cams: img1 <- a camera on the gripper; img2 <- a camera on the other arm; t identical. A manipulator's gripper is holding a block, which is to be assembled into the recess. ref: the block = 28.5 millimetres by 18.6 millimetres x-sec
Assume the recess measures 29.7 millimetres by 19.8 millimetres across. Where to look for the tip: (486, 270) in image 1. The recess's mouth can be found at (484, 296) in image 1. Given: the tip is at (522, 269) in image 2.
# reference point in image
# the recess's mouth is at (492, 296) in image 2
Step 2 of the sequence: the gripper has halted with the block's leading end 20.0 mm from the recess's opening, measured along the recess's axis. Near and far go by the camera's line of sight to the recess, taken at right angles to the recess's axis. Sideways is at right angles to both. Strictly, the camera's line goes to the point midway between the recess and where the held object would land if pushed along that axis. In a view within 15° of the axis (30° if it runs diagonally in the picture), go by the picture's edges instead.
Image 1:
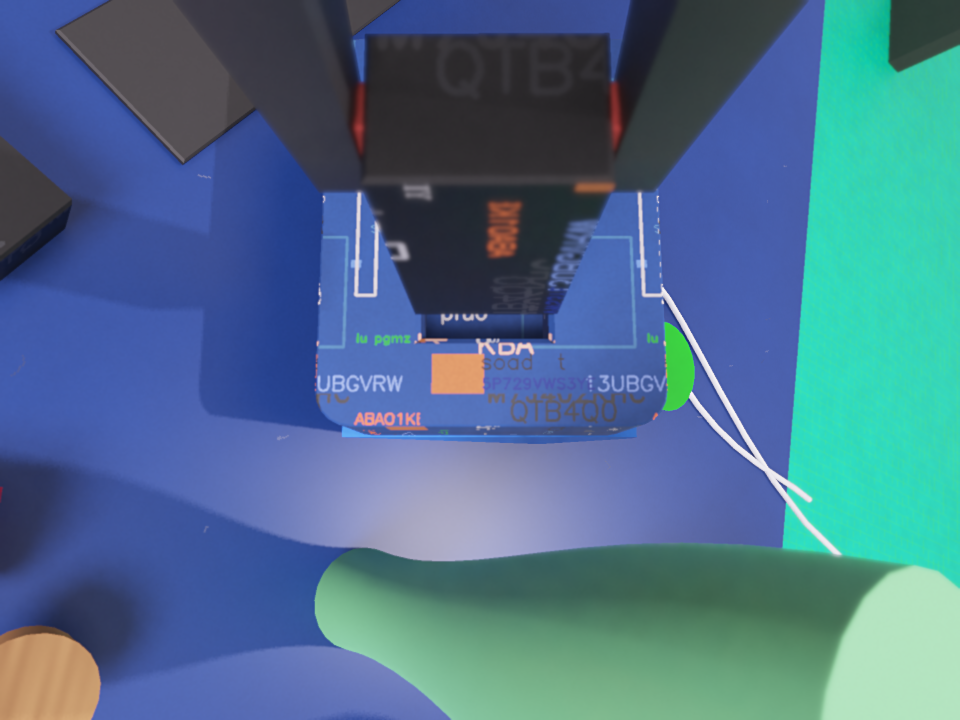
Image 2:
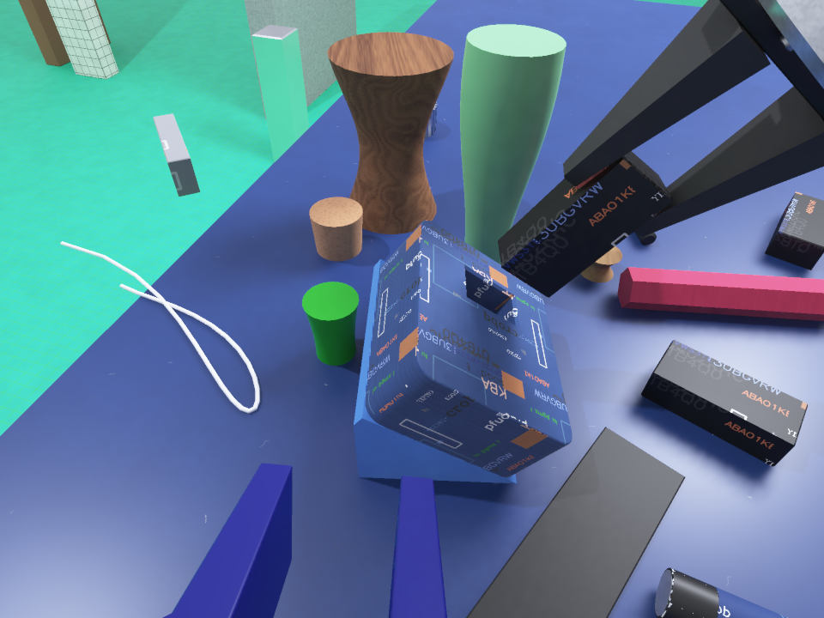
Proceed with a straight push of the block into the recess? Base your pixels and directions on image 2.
Yes. It's lined up and straight, so push it straight in.
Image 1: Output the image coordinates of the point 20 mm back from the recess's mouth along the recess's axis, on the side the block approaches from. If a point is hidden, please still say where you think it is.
(485, 270)
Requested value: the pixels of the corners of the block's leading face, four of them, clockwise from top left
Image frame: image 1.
(420, 230), (551, 230), (553, 311), (419, 311)
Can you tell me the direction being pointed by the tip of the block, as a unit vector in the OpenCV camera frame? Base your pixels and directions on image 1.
[0.01, 0.17, 0.99]
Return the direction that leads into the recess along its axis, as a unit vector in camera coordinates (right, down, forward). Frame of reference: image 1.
[0.00, 0.17, 0.99]
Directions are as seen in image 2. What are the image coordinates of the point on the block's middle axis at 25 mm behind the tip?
(564, 233)
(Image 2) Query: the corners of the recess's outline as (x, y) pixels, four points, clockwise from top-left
(466, 267), (513, 296), (517, 325), (468, 296)
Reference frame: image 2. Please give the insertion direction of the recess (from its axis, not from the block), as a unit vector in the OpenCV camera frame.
[-0.59, 0.57, 0.58]
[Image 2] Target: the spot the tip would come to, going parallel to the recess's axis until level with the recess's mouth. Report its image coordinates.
(491, 296)
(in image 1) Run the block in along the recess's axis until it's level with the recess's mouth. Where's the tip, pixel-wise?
(485, 296)
